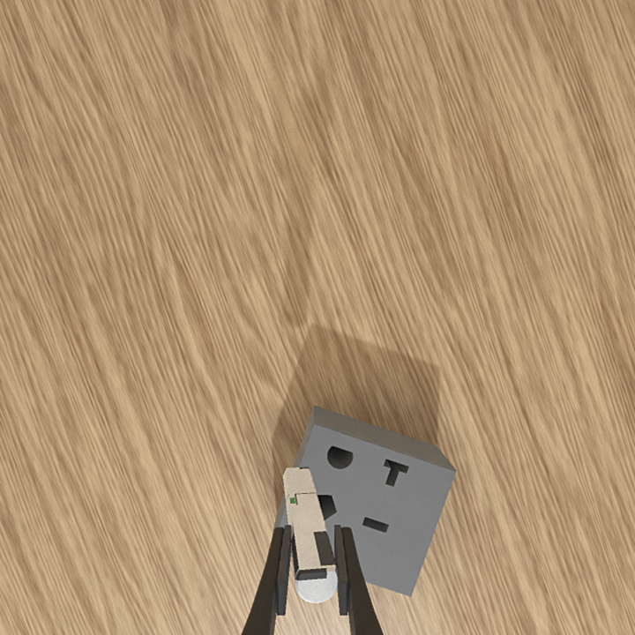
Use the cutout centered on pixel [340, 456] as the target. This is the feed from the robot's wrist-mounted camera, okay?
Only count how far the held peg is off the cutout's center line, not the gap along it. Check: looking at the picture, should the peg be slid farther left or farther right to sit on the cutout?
Farther right

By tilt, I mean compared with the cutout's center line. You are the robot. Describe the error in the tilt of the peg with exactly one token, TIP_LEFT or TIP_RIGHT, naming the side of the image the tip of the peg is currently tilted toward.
TIP_LEFT

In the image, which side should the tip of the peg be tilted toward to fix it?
Right

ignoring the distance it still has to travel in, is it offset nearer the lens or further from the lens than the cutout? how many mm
further from the lens, 2.3 mm

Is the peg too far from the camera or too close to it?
Too far from the camera, by 2.3 mm.

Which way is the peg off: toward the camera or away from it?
Away from the camera, 2.3 mm.

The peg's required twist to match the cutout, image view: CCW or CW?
CW

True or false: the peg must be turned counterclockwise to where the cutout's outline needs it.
False

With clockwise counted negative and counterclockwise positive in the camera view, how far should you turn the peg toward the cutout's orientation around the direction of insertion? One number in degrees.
-18.5°
